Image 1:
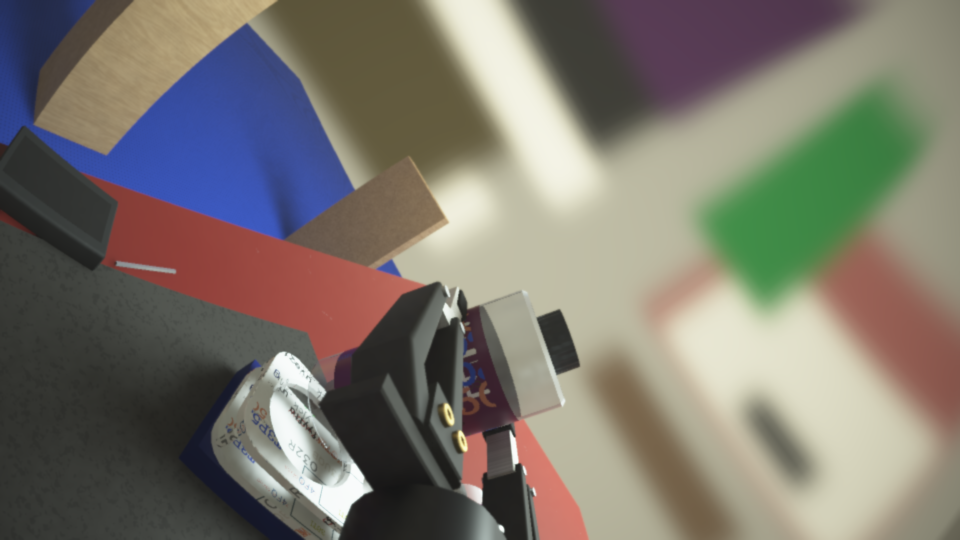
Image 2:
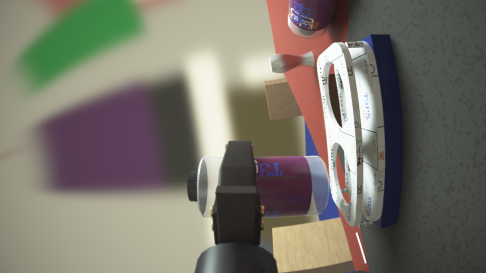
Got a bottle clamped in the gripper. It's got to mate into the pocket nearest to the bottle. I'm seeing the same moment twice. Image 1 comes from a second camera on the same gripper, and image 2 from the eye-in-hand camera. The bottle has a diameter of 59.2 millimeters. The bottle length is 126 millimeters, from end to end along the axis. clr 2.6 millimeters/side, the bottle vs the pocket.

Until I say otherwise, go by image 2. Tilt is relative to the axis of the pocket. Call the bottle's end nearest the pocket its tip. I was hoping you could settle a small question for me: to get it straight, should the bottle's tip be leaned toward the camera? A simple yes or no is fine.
Yes
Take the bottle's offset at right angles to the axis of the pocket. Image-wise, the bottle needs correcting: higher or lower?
Higher
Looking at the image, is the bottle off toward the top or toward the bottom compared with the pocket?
It's off toward the bottom of the image.
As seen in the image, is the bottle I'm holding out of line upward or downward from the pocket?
downward
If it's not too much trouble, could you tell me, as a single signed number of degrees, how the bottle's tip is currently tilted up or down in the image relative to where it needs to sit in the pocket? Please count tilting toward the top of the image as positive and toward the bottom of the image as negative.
-6°
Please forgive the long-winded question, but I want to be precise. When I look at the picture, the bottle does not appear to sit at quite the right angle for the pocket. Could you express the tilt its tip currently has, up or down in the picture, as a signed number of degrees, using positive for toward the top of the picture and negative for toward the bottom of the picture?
-6°
